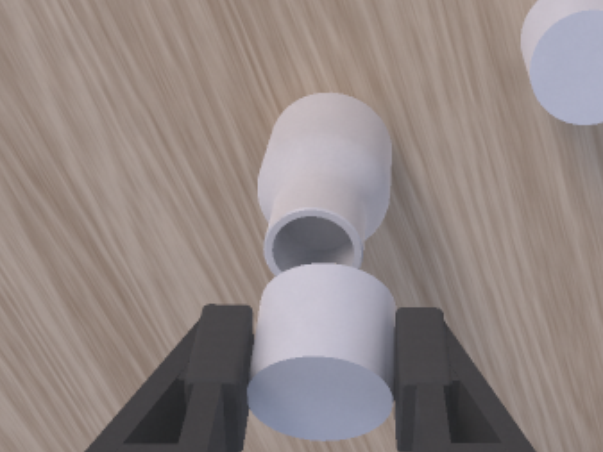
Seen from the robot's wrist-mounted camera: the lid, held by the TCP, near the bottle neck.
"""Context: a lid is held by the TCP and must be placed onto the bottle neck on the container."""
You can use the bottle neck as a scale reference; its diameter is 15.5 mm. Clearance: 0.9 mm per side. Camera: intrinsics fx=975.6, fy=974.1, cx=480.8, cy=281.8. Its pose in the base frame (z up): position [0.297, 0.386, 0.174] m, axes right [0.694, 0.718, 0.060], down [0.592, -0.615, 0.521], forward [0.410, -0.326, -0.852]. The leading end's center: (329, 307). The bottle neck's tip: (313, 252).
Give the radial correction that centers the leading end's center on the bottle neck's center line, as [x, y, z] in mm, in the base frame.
[-4.5, 0.2, 0.0]
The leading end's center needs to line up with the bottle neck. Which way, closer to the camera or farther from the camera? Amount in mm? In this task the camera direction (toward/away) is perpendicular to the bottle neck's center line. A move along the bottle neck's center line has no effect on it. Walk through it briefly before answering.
Leading end at (329, 307), bottle neck at (313, 252)
Gap along the axis ≈ 10.9 mm
Pushed straight on, it lands at (334, 270)
Its miss has a component of 14.8 px farther from the camera
Scale that way ≈ 5.45 px/mm
Offset = 14.8 / 5.45 = 2.7 mm
Answer: 2.7 mm closer
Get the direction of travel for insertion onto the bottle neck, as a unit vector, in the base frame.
[0.00, 0.00, -1.00]
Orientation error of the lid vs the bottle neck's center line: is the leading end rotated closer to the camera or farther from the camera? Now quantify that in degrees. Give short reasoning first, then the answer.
If it were straight, the lid would be seen about 33° from end-on
It's seen about 50° from end-on
Its back end leans 50 - 33 = 17° farther from the camera, so its leading end points closer to the camera
Answer: 17° closer
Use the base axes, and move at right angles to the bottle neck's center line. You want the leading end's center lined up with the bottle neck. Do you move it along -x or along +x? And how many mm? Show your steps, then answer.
Move right ≈ -3.6 mm, along [0.83, 0.55, 0.00]
Move farther from the camera ≈ -2.7 mm, along [0.55, -0.83, 0.00]
x: -3.6 × 0.83 + -2.7 × 0.55 = -4.5 mm
Answer: 4.5 mm -x
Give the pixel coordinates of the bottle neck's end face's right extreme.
(362, 259)
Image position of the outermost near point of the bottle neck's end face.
(319, 208)
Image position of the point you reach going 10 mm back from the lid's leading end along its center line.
(324, 360)
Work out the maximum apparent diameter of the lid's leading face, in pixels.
135
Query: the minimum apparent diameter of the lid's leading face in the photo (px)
86
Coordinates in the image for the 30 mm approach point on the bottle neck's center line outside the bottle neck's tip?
(293, 365)
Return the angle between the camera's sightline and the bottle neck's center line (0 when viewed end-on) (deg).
30
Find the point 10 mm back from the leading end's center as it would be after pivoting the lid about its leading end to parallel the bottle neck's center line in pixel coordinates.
(323, 346)
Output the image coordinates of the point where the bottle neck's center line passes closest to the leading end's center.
(307, 288)
